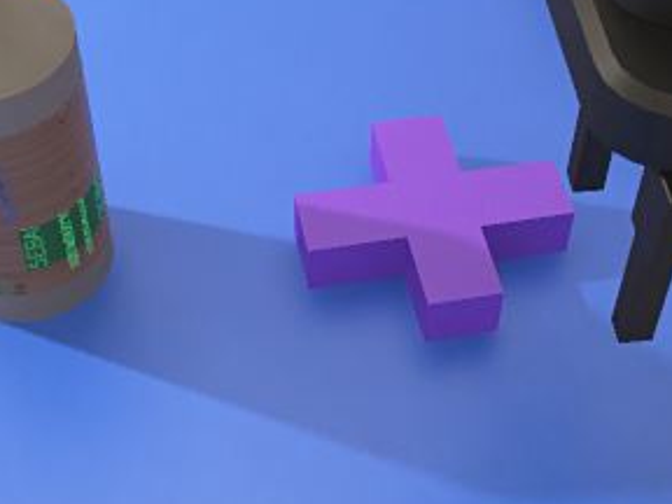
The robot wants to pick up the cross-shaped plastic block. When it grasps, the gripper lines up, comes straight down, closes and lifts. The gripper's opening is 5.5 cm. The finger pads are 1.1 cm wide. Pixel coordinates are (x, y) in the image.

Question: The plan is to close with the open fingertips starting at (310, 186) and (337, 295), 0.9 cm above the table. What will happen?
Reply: It's held firmly, and lifts cleanly.
